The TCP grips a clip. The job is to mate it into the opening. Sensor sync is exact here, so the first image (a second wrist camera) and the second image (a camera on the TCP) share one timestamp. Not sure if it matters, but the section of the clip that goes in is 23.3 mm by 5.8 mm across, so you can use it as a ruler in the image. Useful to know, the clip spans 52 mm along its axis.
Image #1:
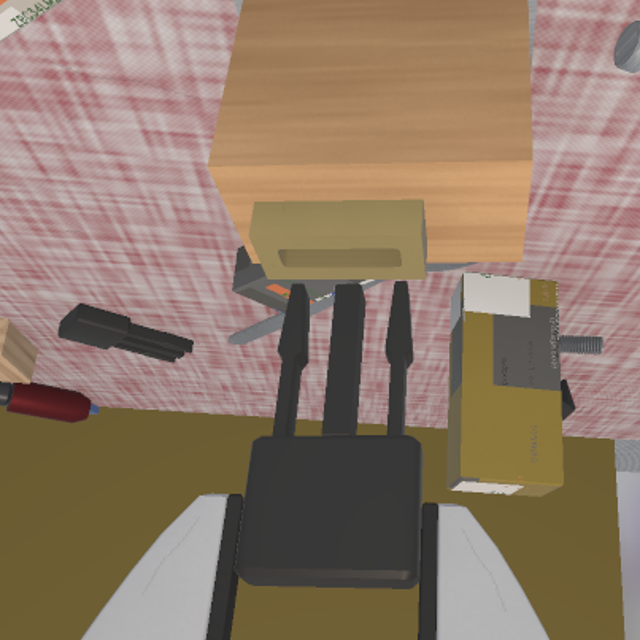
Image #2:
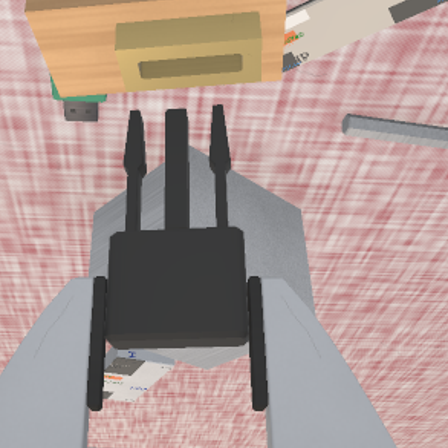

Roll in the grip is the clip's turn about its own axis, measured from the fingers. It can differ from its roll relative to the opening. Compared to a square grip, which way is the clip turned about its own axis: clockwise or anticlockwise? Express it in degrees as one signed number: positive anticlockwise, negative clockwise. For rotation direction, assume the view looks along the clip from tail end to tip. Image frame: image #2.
7

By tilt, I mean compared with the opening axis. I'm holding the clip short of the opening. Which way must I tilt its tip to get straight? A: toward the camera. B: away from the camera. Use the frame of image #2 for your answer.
B

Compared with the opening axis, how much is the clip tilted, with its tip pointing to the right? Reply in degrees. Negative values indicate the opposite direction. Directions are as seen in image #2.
1

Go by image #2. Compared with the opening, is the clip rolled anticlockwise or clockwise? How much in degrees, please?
anticlockwise, 1°

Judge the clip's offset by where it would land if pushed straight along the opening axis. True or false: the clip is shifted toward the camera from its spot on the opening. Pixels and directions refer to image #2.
False

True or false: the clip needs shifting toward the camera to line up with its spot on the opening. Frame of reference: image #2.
True
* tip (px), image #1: [351, 291]
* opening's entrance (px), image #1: [340, 258]
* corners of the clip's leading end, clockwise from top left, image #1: [291, 283], [407, 280], [410, 298], [298, 301]
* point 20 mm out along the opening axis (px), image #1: [330, 350]
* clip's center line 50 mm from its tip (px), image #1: [328, 569]
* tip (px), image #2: [177, 114]
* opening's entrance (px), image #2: [190, 66]
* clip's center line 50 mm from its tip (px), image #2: [177, 333]
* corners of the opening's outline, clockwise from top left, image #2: [137, 61], [242, 53], [242, 71], [141, 79]
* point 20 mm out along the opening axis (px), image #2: [193, 139]
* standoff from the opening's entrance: 10.1 mm
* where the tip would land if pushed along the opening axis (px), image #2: [176, 79]
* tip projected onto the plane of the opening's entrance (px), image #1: [355, 245]

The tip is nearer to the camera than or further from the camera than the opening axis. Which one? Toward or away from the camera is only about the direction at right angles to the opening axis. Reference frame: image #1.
nearer
